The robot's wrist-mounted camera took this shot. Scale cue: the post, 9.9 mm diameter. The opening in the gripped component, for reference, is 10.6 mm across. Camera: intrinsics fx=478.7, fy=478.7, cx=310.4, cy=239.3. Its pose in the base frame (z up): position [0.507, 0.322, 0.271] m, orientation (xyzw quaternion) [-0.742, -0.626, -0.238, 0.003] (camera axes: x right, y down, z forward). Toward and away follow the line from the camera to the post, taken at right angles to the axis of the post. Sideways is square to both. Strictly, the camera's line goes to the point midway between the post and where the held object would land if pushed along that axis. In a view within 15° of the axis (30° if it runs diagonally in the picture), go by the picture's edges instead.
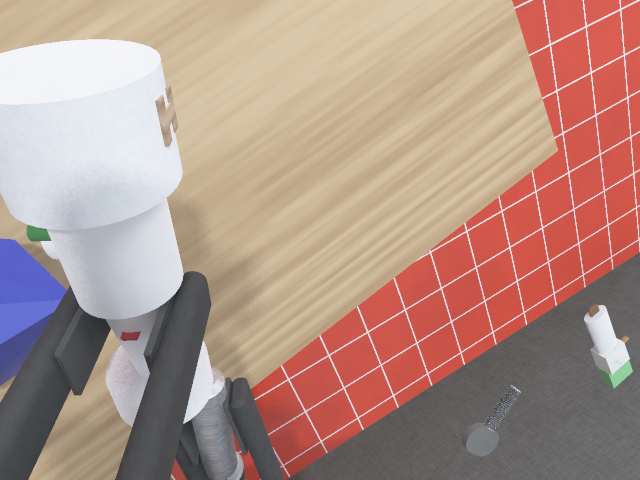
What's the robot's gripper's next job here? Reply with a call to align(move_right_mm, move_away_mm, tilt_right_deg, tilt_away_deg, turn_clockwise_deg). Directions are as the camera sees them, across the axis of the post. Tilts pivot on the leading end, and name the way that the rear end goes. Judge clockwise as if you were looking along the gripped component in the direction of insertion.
align(8.3, 10.4, 1, 1, 0)

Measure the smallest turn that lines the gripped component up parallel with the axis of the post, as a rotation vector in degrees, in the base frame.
[0, -1, -1]

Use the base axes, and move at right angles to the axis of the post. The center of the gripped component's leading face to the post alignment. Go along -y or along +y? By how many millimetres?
8.2 mm +y

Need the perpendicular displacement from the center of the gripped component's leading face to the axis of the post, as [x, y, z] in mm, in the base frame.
[-3.1, 8.2, -10.0]

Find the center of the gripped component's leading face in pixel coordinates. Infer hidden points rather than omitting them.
(166, 388)

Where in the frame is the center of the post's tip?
(203, 378)

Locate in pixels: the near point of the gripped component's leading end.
(173, 429)

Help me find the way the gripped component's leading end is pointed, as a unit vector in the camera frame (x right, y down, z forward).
[0.01, 0.79, 0.61]

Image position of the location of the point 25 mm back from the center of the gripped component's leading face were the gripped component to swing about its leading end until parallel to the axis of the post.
(141, 301)

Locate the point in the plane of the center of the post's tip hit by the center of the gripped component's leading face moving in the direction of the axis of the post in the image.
(176, 426)
